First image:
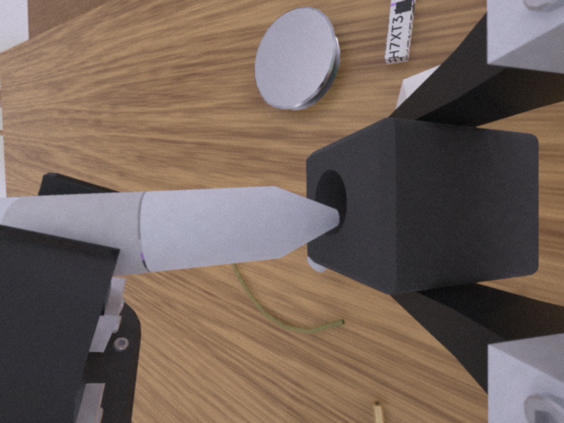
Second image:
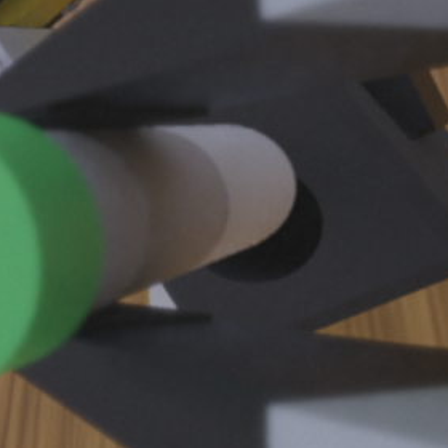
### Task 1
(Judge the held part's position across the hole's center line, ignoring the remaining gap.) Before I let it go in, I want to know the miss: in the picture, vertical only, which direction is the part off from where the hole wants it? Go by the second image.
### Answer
Up
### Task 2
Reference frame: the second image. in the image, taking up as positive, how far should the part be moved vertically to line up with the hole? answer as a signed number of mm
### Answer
-6 mm
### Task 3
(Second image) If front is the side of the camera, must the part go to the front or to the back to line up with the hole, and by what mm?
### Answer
To the back, 1 mm.
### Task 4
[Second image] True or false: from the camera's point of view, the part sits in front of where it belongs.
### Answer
True
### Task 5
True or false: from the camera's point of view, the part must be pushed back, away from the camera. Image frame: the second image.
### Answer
True
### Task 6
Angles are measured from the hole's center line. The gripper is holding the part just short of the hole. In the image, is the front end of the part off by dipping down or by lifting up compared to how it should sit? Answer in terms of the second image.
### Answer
up
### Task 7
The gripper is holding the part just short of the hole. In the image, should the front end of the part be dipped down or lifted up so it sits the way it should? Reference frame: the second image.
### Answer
down
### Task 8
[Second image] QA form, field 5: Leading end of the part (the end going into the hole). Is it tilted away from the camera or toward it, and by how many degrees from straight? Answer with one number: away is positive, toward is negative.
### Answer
4°
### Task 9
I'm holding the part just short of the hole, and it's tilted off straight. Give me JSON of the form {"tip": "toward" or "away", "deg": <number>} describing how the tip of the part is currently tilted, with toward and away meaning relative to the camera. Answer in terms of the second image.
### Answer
{"tip": "away", "deg": 4}
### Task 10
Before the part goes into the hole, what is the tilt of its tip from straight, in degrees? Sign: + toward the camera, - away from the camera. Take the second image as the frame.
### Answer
-4°
